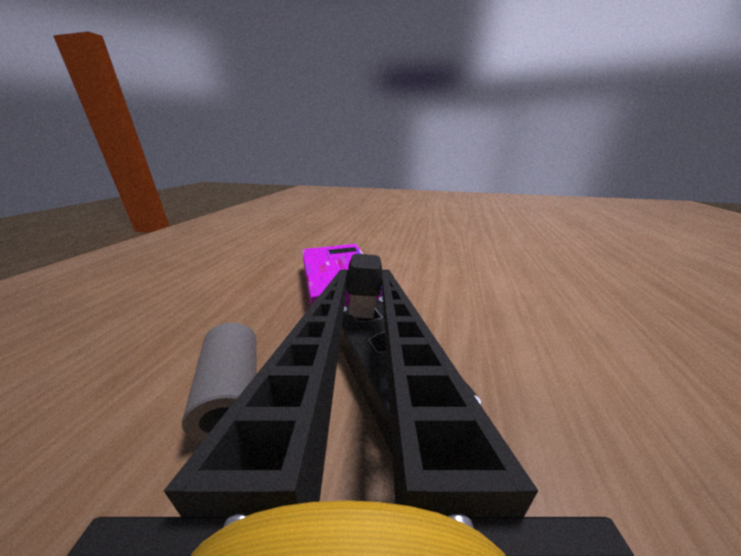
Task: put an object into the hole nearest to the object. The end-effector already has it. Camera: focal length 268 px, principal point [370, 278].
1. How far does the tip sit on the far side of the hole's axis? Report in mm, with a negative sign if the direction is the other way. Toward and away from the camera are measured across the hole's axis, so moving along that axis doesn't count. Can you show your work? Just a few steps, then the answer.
Tip at [361, 310], hole at [366, 314]
Gap along the axis ≈ 5.7 mm
Pushed straight in, it lands at [361, 317]
Its miss has a component of 3.5 px to the near side
Scale that way ≈ 0.93 px/mm
Offset = 3.5 / 0.93 = 3.8 mm
Answer: -3.8
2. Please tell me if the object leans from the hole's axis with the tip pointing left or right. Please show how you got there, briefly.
Tip at [361, 310]
30 mm back along its center line: [365, 268]
If it were straight, that would be at [360, 265]
The difference has a component of 4.8 px right
At about 1.79 px/mm, that's 4.8 / 1.79 = 2.7 mm
Its rear end leans asin(2.7 / 30) = 5° that way, so its tip points left
Answer: Left
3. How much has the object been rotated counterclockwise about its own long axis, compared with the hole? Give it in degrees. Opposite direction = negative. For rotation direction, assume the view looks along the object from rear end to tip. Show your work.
Across its tip, its midline runs from [349, 309] to [373, 310]
Matched to the hole, that would run from [350, 312] to [372, 307]
So it's rolled about 23° clockwise
Answer: -23
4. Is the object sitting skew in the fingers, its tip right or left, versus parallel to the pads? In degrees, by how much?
5° left
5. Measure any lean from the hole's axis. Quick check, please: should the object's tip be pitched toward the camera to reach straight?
Yes
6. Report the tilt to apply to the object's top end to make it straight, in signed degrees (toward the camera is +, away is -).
-6°
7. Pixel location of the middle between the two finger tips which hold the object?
[364, 274]
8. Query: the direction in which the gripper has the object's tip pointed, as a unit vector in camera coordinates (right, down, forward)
[-0.09, 0.83, 0.55]
